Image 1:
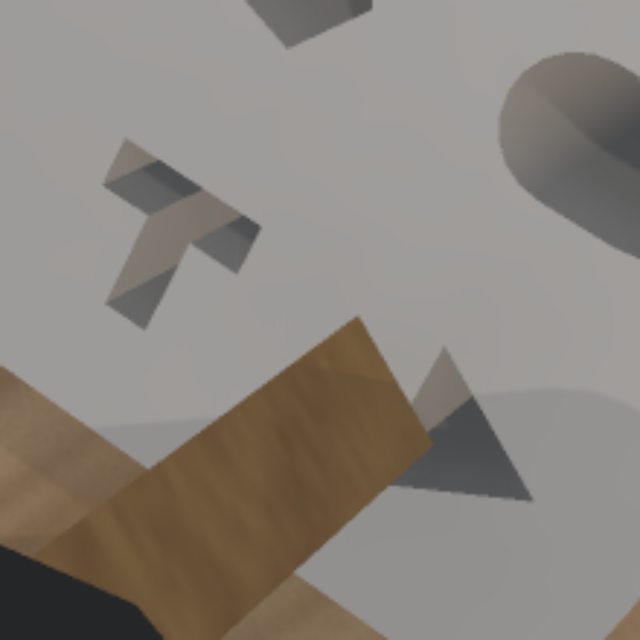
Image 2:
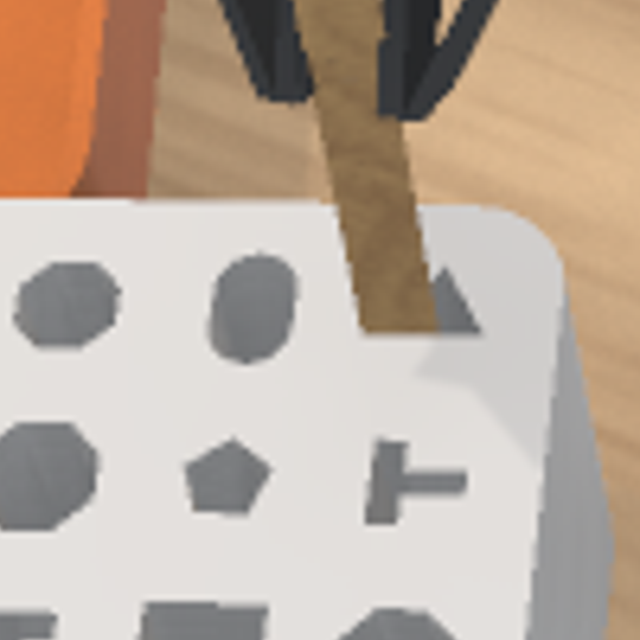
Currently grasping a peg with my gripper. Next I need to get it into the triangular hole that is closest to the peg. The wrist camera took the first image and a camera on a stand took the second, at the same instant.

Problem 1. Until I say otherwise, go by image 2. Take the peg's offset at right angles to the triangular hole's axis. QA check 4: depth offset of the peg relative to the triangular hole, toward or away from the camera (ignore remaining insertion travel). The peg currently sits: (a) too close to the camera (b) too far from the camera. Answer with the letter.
a
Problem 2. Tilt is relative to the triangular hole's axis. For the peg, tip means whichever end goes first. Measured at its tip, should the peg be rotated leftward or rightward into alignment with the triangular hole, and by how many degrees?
Rightward, 2°
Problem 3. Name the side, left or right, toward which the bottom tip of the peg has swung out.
left
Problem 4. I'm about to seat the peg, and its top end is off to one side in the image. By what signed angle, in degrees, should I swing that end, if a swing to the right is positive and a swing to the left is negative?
-2°
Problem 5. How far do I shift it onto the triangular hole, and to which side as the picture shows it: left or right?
3 mm to the right
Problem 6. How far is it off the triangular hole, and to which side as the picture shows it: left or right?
3 mm to the left
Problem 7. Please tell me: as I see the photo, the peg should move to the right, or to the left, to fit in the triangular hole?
To the right
